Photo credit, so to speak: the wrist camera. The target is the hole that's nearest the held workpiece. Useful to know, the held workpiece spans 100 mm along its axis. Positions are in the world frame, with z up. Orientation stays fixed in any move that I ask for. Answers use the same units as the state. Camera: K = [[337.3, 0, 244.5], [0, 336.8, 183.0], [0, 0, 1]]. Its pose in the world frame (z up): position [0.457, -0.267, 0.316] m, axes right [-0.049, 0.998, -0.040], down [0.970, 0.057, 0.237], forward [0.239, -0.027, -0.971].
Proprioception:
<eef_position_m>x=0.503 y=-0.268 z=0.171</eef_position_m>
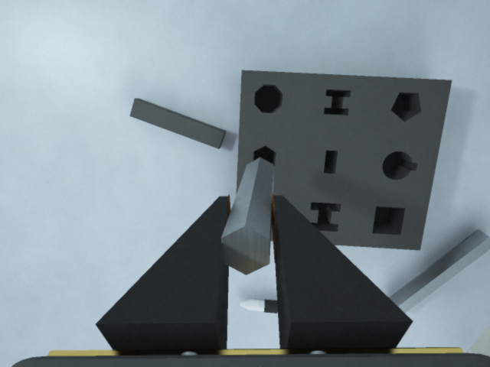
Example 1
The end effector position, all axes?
x=0.503 y=-0.268 z=0.171
